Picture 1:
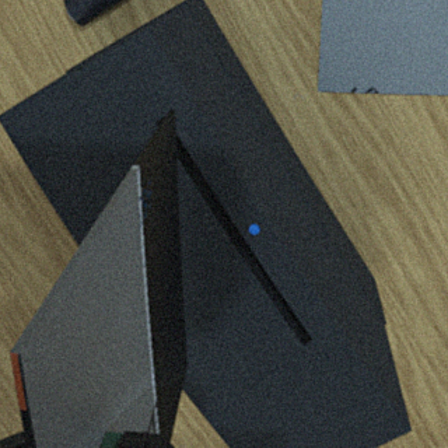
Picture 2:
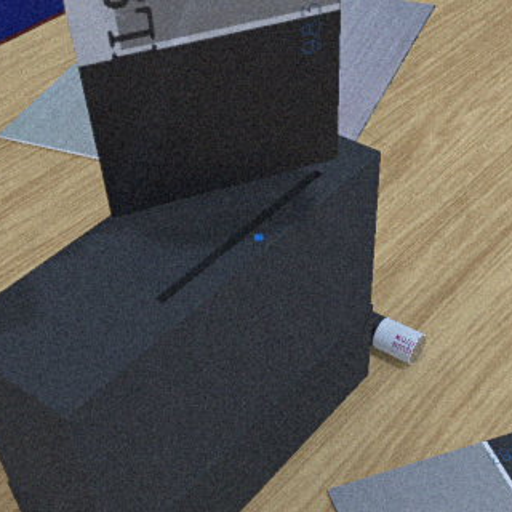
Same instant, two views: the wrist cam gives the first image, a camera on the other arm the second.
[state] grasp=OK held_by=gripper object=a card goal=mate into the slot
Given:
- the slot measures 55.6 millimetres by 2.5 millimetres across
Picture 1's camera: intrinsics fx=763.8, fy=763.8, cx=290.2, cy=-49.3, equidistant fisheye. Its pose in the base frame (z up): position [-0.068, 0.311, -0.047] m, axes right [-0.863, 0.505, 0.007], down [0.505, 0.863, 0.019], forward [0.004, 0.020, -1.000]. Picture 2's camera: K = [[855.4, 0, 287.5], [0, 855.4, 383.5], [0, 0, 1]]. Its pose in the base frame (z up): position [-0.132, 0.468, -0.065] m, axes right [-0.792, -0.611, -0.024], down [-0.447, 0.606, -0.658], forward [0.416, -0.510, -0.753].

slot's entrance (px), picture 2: [244, 231]
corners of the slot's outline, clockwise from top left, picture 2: [154, 298], [314, 170], [322, 173], [163, 303]
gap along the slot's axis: 5.0 mm
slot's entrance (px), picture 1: [236, 238]
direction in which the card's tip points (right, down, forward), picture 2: [0.02, 0.66, 0.75]
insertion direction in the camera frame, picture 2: [0.02, 0.66, 0.75]
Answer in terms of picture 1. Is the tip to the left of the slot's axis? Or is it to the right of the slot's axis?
left
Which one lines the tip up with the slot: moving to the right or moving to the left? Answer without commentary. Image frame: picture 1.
right
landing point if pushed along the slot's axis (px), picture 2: [229, 204]
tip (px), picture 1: [178, 245]
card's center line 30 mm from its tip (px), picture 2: [216, 61]
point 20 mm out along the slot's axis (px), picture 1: [229, 282]
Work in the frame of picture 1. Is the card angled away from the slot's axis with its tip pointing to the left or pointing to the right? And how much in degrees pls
0 degrees
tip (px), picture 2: [227, 186]
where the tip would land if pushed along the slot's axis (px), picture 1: [181, 236]
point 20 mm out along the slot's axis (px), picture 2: [238, 154]
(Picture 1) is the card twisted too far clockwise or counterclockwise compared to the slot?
clockwise
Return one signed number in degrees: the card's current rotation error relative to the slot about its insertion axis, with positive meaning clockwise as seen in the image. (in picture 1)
30
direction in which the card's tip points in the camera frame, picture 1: [-0.01, -0.02, 1.00]
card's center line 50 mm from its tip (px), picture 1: [129, 390]
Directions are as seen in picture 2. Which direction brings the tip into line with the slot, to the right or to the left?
right
